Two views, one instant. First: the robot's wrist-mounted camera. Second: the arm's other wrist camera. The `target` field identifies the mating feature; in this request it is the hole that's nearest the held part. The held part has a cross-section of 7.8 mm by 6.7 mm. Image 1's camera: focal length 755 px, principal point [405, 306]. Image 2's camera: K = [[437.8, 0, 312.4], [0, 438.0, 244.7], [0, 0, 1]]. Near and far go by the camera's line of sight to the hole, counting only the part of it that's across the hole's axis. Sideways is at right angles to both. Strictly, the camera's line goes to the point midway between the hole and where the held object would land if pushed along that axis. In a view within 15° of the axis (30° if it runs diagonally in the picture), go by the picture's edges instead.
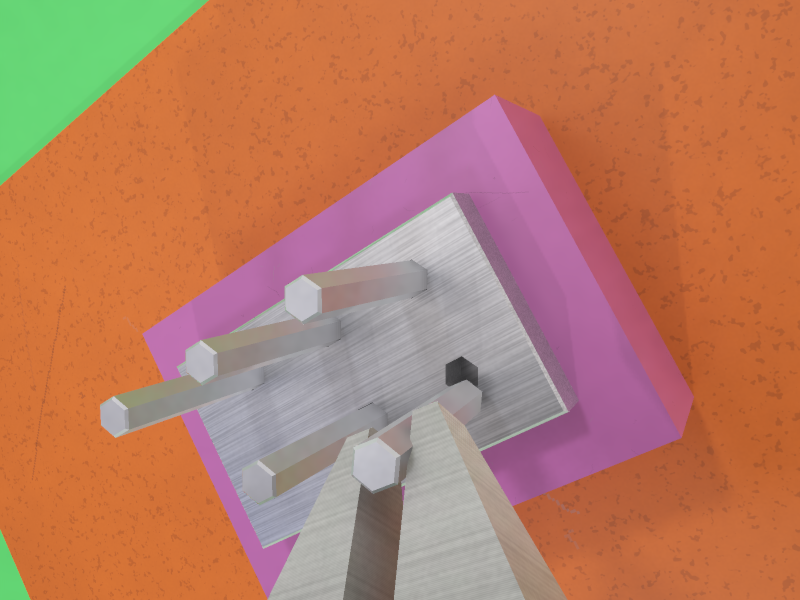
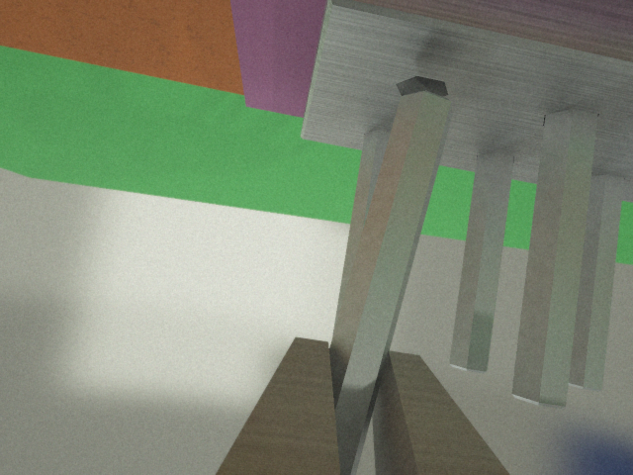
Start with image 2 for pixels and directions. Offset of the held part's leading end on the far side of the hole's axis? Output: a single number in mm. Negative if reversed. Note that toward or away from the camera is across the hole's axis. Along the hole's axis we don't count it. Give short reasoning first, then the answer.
Image 2: tip at [427, 102], hole at [422, 89]
Image 1: tip at [465, 398], hole at [461, 375]
Let g be the gap along the axis, d the offset away from image 2's camera, and s the offset to the right in image 2
s ≈ 1.1 mm
In image 2 it looks 1.7 mm out along the axis: 0.9 g + 0.44 d = 1.7
In image 1 it looks 4.2 mm across the axis (down is positive): -0.97 d + 0.24 s = 4.2
Solving: g = 3.9 mm, d = -4.1 mm
So: -4.1
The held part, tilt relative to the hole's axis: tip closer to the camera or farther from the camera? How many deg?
2° farther
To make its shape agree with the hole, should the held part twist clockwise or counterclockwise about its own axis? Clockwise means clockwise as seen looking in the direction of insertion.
counterclockwise
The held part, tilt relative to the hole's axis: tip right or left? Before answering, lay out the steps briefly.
Tip at [427, 102]
30 mm back along its center line: [369, 315]
If it were straight, that would be at [395, 321]
The difference has a component of 27.0 px left
At about 7.79 px/mm, that's 27.0 / 7.79 = 3.5 mm
Its back end leans asin(3.5 / 30) = 7° that way, so its tip points right
So: right
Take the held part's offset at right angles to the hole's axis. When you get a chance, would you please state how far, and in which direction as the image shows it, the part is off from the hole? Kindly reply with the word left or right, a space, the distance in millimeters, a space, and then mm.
right 1.1 mm
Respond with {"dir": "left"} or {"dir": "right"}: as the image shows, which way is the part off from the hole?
{"dir": "right"}
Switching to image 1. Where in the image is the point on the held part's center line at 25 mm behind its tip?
[429, 425]
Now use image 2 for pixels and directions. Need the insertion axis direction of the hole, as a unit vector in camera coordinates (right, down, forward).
[0.16, -0.98, 0.09]
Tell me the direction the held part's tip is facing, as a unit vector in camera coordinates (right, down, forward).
[0.28, -0.95, 0.10]
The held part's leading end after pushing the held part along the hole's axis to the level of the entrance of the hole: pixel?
[431, 76]
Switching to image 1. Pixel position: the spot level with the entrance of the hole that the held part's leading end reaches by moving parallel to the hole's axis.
[471, 394]
